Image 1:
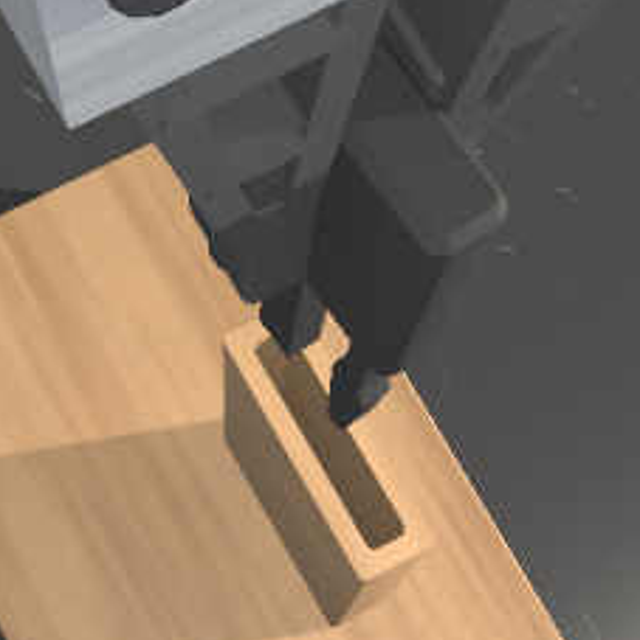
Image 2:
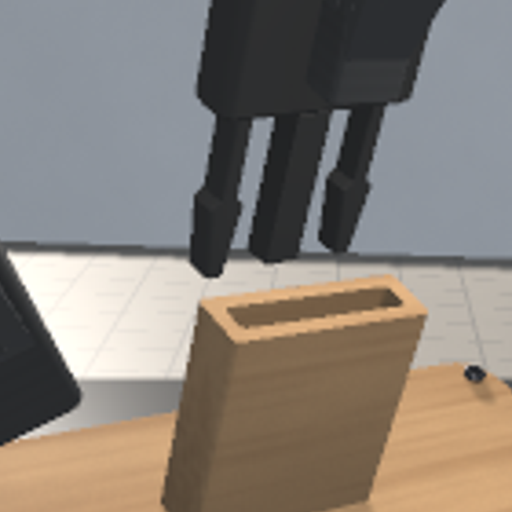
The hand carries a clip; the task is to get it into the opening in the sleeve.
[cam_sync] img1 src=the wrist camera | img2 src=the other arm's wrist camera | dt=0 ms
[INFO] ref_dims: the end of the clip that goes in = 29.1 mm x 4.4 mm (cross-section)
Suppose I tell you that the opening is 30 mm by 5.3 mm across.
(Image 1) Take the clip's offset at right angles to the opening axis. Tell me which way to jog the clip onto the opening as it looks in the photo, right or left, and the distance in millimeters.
Right, 7.1 millimeters
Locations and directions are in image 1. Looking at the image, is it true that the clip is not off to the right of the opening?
Yes
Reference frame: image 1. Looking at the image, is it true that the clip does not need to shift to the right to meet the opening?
No
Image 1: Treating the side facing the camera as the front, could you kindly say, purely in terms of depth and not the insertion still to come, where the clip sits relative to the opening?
Behind it
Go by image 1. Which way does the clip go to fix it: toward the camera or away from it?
Toward the camera, 8.2 mm.
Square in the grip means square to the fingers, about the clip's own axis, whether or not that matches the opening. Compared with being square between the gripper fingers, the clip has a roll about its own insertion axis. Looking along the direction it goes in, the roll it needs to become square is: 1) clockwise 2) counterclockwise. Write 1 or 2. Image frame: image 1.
1
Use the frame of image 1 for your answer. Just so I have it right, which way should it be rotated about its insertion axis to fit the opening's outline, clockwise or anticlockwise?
Clockwise
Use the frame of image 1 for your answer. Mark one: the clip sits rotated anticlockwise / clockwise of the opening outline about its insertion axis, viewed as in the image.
anticlockwise
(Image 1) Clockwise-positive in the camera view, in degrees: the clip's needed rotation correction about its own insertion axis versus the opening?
7°
